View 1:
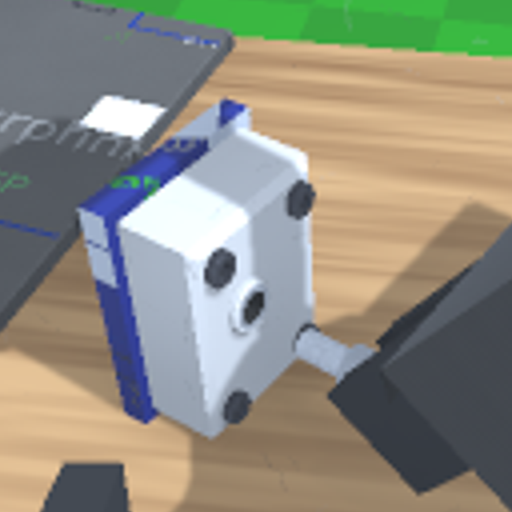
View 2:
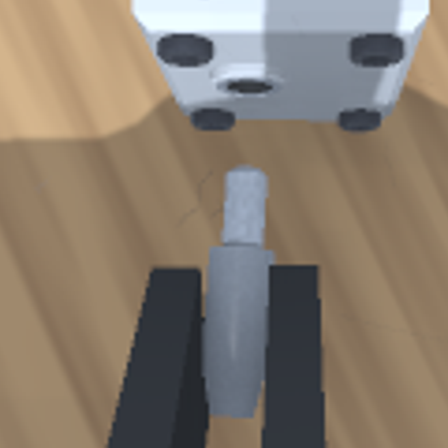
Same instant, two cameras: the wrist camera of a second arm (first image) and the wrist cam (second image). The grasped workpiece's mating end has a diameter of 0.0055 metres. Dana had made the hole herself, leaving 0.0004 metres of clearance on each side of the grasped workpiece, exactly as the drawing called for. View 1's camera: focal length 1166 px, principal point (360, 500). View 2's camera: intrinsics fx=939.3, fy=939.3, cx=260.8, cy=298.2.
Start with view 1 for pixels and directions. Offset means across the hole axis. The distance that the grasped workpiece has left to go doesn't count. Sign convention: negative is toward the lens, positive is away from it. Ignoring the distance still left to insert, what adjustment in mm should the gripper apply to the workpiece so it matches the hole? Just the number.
-1.8
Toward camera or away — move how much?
1.8 mm toward the camera.
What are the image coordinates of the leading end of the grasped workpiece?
(301, 341)
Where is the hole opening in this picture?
(254, 307)
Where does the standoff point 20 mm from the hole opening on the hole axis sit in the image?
(346, 351)
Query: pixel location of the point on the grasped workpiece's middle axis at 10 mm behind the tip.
(346, 364)
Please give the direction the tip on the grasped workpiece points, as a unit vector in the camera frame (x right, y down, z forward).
[-0.80, -0.46, 0.39]
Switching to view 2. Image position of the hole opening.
(248, 87)
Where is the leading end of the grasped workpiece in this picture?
(247, 169)
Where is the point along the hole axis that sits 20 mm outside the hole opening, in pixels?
(246, 236)
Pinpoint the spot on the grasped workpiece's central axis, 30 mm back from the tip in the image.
(233, 392)
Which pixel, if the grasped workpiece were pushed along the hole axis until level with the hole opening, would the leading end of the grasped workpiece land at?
(248, 92)
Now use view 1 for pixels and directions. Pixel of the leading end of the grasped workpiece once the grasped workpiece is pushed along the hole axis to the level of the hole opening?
(254, 318)
